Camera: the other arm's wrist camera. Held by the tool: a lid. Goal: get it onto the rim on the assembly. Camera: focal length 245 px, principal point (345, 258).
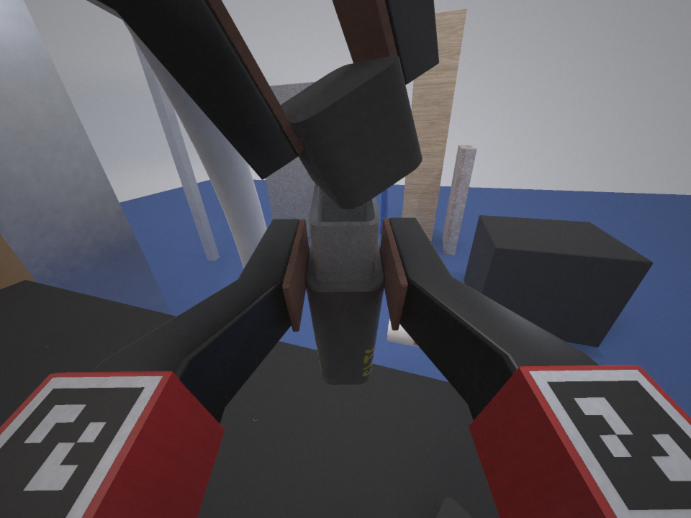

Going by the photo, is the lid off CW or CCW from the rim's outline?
It's off 24° CCW.
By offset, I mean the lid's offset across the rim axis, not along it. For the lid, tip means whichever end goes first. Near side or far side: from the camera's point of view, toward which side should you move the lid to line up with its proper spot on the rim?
Near side
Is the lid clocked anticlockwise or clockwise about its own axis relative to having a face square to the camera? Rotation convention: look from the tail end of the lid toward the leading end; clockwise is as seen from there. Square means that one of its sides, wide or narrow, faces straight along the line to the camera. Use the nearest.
anticlockwise
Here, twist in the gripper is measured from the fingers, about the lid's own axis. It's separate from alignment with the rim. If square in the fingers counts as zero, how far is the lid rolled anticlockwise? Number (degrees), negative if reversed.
0
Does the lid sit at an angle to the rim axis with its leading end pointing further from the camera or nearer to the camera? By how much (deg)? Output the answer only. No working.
further, 3°
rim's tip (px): (344, 197)
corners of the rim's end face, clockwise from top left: (316, 176), (371, 175), (381, 225), (307, 226)
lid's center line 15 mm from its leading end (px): (333, 109)
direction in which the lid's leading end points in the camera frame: [0.41, 0.64, 0.65]
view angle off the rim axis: 61°
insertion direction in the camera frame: [0.01, 0.73, 0.68]
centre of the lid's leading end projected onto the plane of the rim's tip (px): (358, 191)
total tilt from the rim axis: 24°
